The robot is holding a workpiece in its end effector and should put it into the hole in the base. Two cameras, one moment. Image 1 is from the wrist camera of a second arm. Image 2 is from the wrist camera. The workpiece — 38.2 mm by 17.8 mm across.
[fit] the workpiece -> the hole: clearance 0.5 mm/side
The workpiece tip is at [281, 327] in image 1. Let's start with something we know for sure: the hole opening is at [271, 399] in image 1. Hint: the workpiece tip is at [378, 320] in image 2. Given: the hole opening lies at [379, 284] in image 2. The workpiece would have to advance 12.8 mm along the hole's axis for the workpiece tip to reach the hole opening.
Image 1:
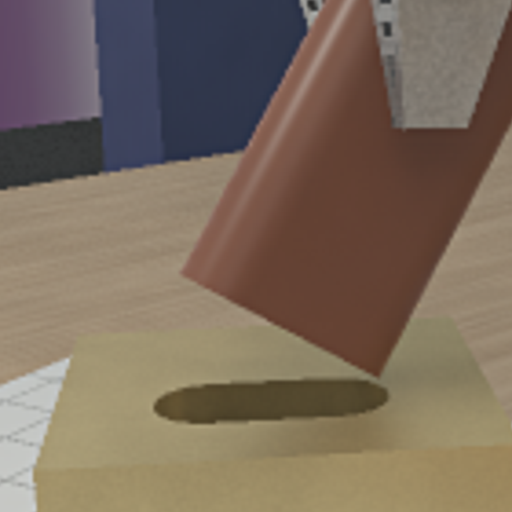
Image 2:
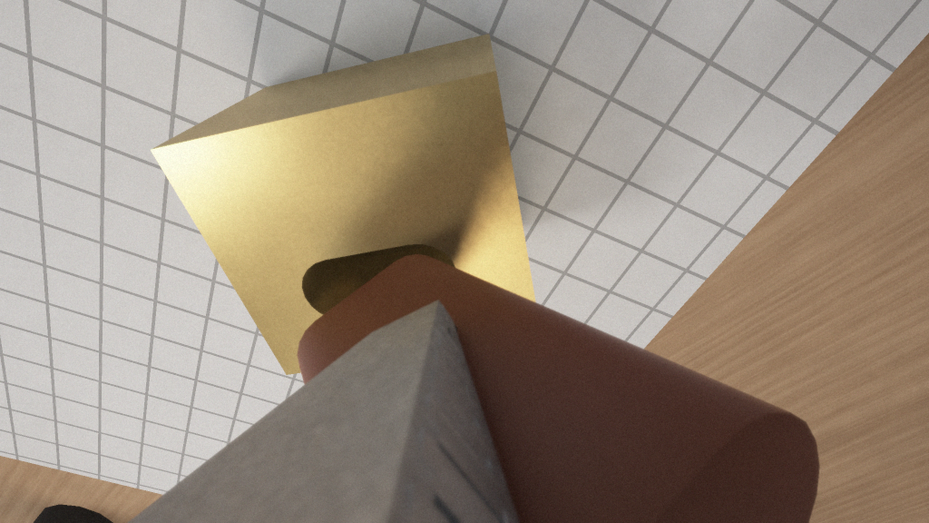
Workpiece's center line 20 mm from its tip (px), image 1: [338, 219]
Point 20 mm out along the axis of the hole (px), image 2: [361, 339]
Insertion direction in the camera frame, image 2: [0.02, -0.54, 0.84]
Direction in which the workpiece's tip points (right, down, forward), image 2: [-0.43, -0.17, 0.89]
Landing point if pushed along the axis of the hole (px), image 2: [388, 287]
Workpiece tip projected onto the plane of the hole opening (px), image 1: [284, 401]
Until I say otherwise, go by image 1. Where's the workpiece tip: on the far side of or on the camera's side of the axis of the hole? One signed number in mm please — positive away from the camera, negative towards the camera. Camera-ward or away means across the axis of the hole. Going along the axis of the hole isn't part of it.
-1
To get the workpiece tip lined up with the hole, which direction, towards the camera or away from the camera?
Away
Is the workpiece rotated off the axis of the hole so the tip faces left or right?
Left
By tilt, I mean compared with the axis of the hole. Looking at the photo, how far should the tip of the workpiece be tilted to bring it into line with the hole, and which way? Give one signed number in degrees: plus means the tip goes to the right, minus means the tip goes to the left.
30°
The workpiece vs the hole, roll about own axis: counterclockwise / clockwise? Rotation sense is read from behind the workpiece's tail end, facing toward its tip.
Counterclockwise
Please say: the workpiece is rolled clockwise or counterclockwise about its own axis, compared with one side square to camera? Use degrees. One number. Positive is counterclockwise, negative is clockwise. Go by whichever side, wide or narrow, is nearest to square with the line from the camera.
22
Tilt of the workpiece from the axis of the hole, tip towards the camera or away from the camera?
Towards
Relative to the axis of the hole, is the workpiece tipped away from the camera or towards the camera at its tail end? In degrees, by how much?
17 degrees away
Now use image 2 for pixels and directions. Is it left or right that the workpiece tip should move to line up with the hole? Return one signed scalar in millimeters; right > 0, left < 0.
-2
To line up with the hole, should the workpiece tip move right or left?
Left
